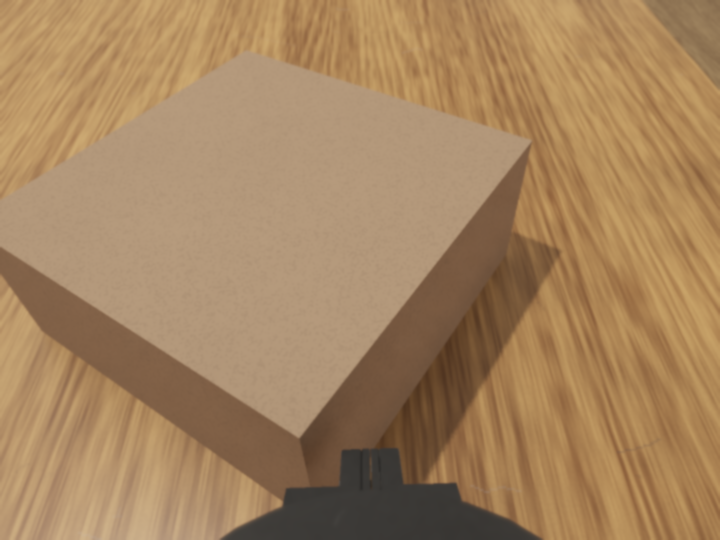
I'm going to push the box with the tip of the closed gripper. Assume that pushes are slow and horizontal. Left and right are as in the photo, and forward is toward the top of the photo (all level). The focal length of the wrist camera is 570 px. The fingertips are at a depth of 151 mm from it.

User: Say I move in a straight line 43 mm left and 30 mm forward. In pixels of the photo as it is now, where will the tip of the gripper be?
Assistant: (226, 375)

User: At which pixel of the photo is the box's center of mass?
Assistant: (275, 240)

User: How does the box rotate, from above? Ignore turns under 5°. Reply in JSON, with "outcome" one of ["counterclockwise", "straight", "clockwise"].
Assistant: {"outcome": "clockwise"}

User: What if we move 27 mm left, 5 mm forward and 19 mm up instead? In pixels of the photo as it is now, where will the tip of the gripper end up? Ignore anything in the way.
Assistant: (258, 418)
